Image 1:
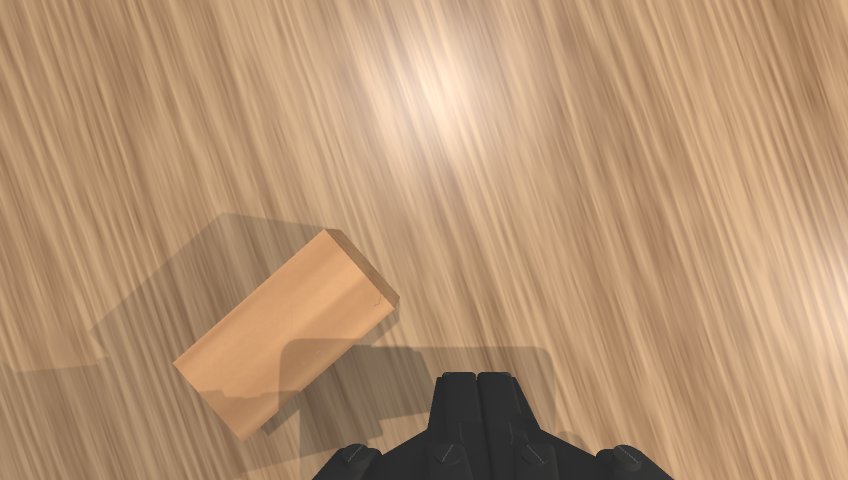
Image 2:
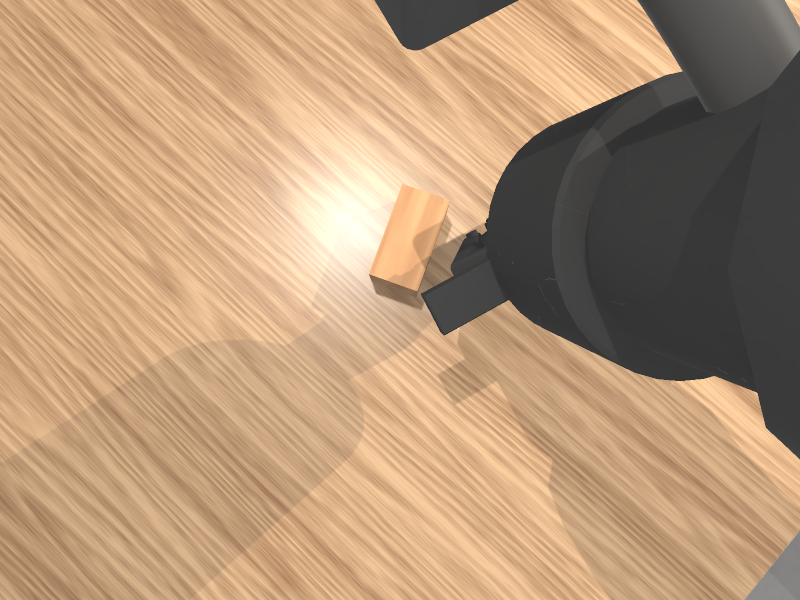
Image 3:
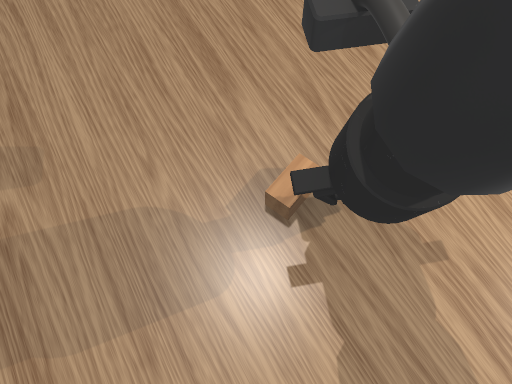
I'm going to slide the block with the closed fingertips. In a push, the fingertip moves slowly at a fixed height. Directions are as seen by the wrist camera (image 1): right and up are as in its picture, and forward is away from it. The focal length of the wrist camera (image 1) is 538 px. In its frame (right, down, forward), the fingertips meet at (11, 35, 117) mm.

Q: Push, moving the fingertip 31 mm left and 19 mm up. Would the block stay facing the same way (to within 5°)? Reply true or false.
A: false
